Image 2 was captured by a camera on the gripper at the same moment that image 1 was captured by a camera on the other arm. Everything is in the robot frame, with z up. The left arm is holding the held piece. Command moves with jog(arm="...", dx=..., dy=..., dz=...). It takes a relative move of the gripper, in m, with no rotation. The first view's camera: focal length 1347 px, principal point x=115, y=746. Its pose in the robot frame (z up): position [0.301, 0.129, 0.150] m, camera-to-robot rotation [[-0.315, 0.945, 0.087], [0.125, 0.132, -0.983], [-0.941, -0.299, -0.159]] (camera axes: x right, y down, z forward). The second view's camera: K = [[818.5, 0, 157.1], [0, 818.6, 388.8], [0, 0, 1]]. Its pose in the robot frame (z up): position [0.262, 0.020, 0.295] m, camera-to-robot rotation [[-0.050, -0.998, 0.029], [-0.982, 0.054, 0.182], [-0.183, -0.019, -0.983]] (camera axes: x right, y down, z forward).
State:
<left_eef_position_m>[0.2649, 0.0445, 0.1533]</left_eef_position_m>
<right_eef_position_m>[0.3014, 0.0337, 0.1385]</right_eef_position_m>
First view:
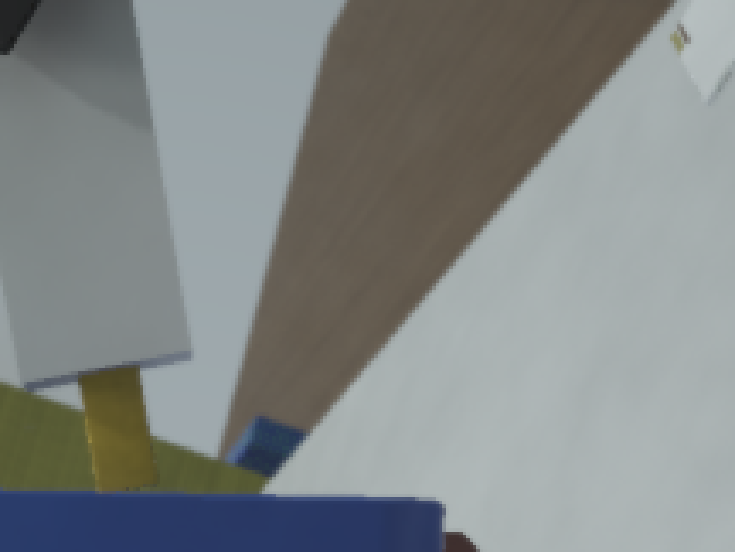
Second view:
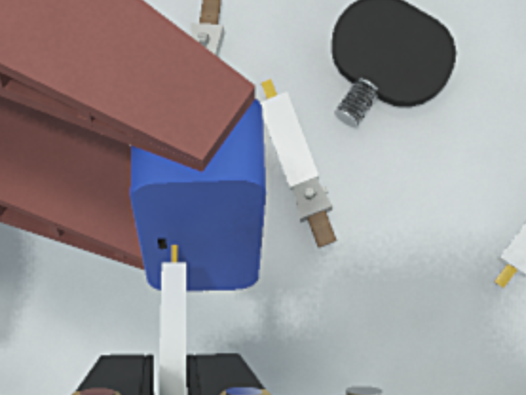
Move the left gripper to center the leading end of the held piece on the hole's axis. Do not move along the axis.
jog(arm="left", dx=0.0007, dy=0.0020, dz=0.0022)
